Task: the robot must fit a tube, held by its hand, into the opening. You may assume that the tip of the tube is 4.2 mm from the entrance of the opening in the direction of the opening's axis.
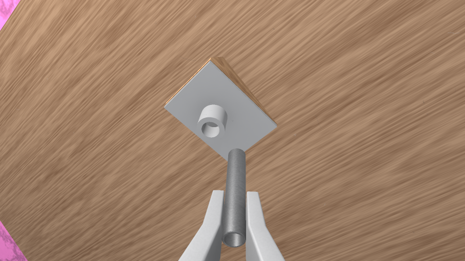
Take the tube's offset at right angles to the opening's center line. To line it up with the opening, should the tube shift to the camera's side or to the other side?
the camera's side
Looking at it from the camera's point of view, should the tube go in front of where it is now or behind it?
front
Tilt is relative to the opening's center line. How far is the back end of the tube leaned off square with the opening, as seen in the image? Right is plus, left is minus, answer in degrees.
2.9°
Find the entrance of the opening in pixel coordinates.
(210, 129)
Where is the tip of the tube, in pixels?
(236, 155)
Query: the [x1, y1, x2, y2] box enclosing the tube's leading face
[228, 148, 245, 162]
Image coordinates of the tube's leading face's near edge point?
(238, 148)
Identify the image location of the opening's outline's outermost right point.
(219, 131)
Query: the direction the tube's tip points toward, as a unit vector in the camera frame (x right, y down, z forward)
[0.03, -0.52, 0.85]
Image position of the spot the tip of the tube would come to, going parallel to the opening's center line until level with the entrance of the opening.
(237, 152)
